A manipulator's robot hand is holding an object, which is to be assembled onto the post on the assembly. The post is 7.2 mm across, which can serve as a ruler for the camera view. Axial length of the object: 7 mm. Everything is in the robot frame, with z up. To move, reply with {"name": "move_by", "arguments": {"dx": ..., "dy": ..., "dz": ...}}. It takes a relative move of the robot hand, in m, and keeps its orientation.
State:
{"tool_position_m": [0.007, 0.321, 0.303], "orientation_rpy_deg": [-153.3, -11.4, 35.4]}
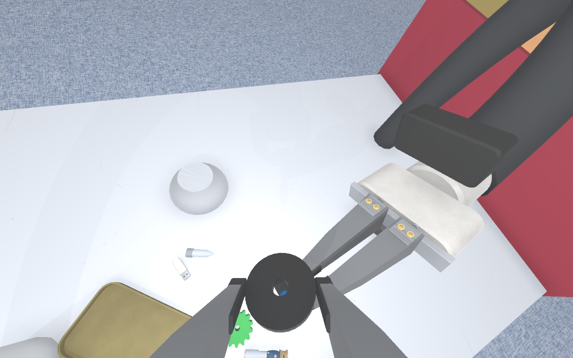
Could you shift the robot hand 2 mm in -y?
{"name": "move_by", "arguments": {"dx": 0.000, "dy": -0.002, "dz": 0.000}}
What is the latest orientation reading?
[-153.3, -11.4, 35.4]
